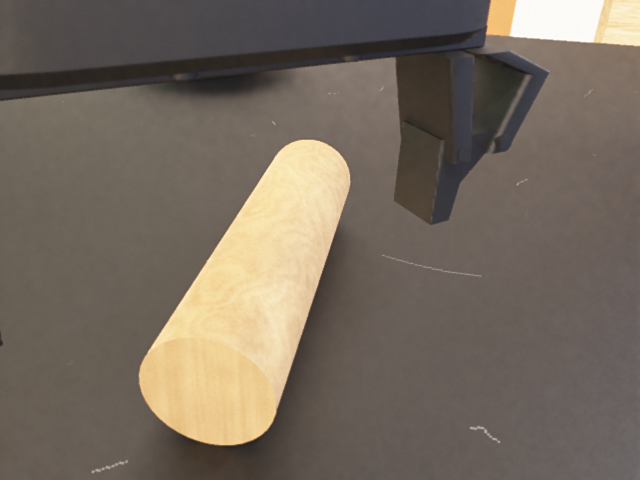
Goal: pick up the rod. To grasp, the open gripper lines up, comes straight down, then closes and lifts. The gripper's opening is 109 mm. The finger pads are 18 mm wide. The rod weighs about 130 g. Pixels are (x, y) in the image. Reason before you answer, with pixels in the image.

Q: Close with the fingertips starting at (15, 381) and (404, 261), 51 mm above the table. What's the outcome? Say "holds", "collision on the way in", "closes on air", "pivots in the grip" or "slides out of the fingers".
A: Way in: clear.
Between the pads: nothing. They close 10 mm short of it.
Answer: closes on air
